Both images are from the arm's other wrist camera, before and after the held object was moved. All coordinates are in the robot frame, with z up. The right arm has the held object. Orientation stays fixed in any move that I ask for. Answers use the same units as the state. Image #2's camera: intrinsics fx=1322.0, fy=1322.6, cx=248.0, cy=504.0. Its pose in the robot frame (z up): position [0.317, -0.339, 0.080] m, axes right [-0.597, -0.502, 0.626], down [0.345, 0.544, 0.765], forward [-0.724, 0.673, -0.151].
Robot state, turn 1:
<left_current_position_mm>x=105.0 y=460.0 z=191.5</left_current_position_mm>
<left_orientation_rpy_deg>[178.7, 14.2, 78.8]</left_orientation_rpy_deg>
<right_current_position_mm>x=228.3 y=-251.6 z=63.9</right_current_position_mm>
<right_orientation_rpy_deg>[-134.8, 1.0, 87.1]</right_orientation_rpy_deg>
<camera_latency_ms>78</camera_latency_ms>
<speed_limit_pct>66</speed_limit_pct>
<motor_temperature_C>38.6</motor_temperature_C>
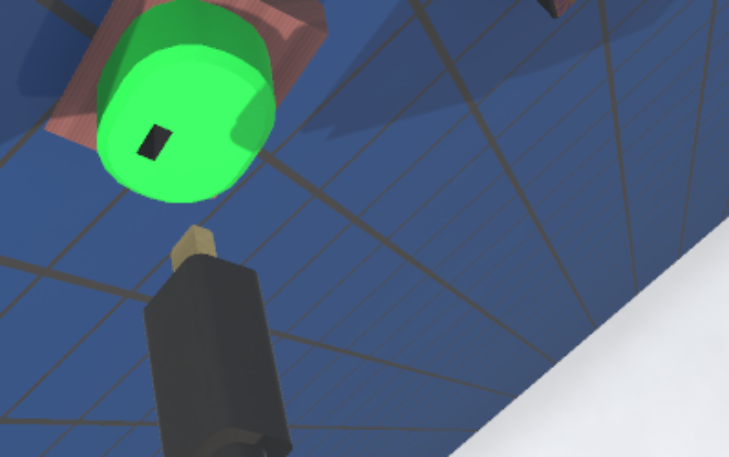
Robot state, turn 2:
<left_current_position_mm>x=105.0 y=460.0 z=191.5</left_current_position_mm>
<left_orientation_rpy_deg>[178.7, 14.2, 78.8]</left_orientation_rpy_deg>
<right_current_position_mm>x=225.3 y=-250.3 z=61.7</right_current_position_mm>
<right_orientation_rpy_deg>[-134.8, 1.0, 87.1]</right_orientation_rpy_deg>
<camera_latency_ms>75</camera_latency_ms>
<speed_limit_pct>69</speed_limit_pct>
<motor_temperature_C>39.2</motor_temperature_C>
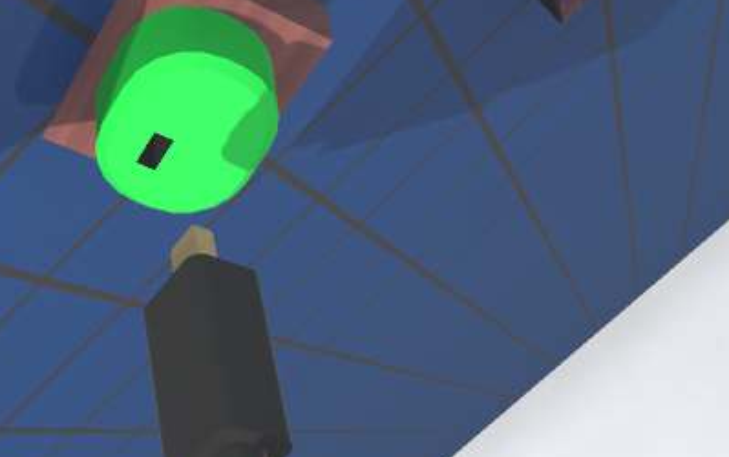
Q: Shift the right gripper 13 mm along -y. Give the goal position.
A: x=225.3 y=-263.3 z=61.7
